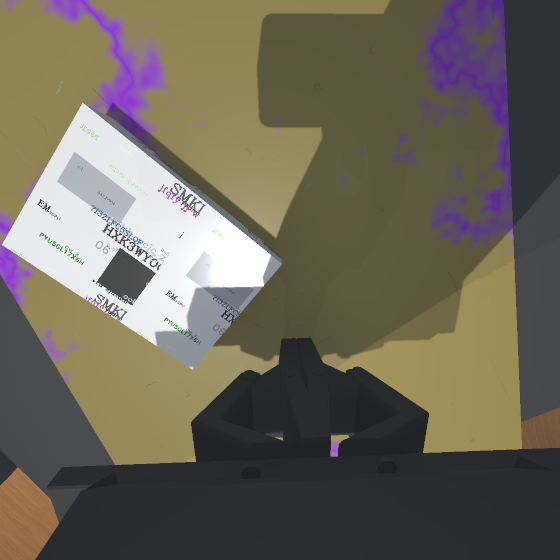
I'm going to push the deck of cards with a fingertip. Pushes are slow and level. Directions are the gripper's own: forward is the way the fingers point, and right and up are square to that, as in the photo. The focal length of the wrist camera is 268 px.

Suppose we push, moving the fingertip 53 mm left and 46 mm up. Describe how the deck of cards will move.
It slides along with almost no turn.
